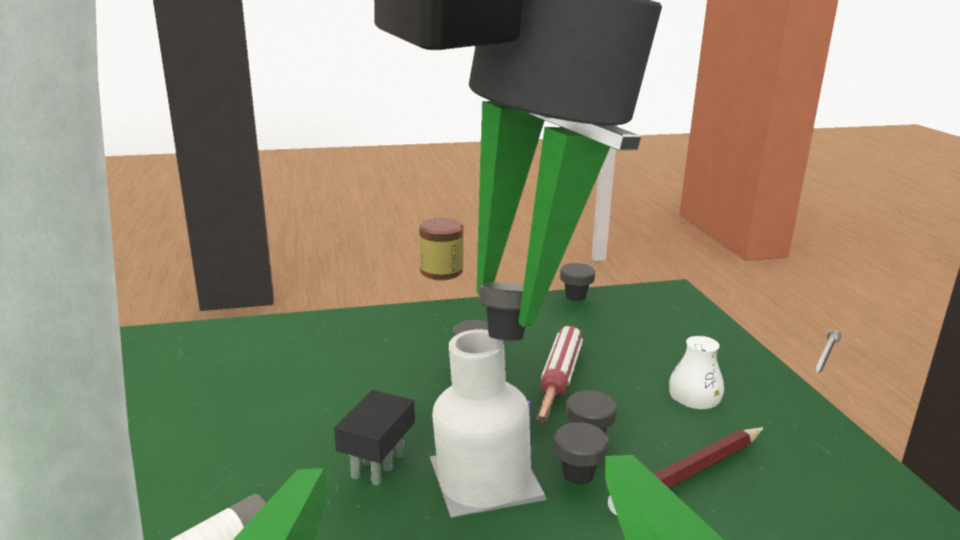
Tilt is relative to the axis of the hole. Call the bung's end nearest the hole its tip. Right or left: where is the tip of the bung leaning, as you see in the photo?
left
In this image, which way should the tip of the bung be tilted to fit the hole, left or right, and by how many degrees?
Right, 7.4 degrees
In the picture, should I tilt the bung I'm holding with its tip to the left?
No
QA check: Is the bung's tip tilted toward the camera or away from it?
The tip is tilted 18.3° toward the camera.
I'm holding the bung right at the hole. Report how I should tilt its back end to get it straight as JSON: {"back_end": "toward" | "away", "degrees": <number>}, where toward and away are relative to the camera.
{"back_end": "toward", "degrees": 18.3}
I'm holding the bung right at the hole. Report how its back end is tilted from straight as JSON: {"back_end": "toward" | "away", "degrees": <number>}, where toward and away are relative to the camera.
{"back_end": "away", "degrees": 18.3}
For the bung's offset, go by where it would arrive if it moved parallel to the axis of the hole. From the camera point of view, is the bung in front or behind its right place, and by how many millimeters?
In front, 3.9 mm
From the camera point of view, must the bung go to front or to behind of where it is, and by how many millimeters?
To behind, 3.9 mm
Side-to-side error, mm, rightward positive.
13.7 mm
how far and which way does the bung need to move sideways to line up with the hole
13.7 mm left
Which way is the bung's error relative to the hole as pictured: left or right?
Right
